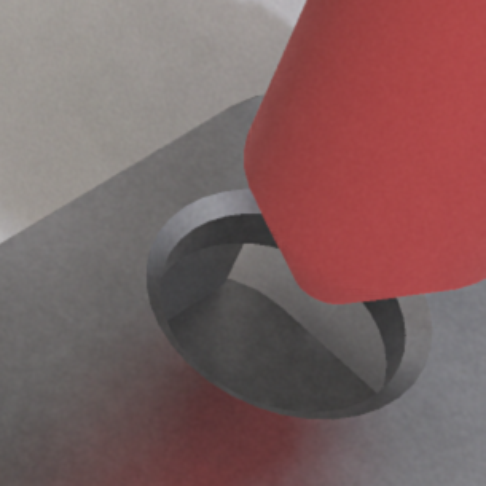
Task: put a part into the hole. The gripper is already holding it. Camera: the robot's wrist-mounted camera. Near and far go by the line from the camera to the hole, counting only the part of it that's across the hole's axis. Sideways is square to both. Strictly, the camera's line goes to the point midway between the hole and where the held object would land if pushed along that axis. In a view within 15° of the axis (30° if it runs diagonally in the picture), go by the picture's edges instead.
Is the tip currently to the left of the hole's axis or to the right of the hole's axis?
right
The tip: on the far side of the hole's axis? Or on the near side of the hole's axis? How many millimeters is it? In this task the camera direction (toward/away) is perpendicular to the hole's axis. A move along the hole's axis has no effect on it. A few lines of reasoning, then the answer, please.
Tip at (328, 274), hole at (287, 297)
Gap along the axis ≈ 7.6 mm
Pushed straight in, it lands at (305, 315)
Its miss has a component of 8.0 px to the near side
Scale that way ≈ 7.15 px/mm
Offset = 8.0 / 7.15 = 1.1 mm
So: 1.1 mm to the near side
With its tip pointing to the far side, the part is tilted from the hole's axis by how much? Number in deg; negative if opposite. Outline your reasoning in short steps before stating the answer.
If it were straight, the part would be seen about 41° from end-on
It's seen about 41° from end-on
Its tail end leans 41 - 41 = 0°
So: 0
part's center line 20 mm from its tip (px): (399, 150)
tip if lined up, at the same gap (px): (309, 256)
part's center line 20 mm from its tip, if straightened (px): (399, 150)
